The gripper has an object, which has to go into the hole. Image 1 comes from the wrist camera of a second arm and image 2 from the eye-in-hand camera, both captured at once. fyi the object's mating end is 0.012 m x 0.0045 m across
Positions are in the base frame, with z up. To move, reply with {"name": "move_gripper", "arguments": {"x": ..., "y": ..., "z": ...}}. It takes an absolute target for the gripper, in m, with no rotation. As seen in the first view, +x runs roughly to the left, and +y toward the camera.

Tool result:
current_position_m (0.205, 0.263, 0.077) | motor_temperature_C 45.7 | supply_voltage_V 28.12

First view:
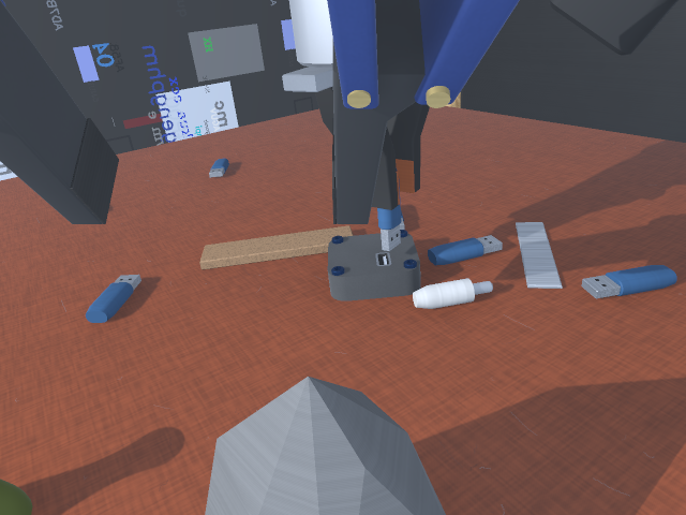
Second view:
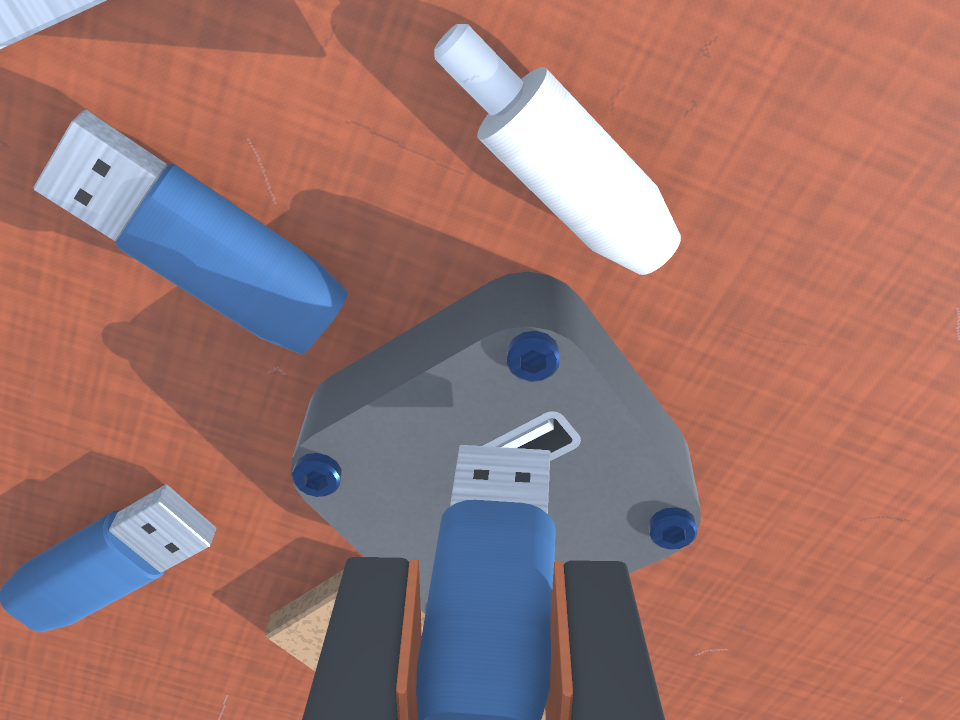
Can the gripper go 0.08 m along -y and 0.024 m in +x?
{"name": "move_gripper", "arguments": {"x": 0.229, "y": 0.183, "z": 0.077}}
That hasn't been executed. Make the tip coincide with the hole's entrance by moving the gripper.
{"name": "move_gripper", "arguments": {"x": 0.210, "y": 0.263, "z": 0.070}}
